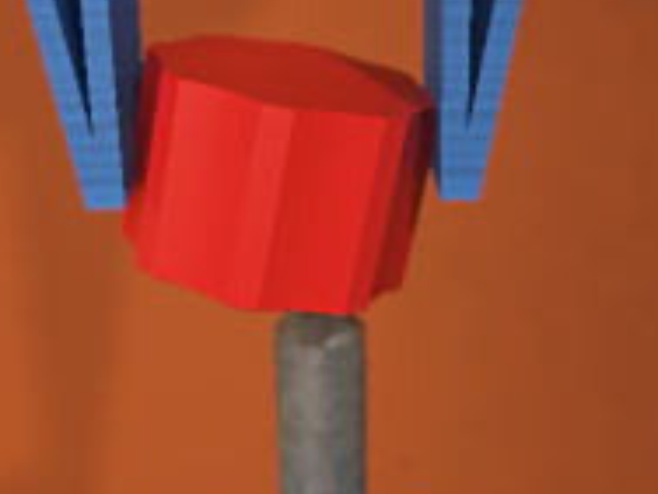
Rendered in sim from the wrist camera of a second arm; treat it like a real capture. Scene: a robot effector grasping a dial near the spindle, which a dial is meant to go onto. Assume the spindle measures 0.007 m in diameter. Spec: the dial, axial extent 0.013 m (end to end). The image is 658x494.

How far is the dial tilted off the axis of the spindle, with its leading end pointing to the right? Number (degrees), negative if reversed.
-12
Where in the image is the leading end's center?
(261, 257)
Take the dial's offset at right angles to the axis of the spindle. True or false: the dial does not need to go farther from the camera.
False
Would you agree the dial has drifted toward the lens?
Yes
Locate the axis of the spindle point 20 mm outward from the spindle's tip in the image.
(312, 40)
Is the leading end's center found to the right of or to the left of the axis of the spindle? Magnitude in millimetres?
4.0 mm left
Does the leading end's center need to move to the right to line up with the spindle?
Yes
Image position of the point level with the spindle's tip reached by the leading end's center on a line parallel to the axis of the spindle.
(265, 337)
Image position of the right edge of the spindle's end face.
(344, 306)
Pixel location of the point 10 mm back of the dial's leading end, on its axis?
(287, 118)
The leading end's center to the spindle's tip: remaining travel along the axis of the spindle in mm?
6.0 mm
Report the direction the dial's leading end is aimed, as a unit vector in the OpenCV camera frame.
[-0.19, 0.82, 0.55]
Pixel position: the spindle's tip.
(318, 307)
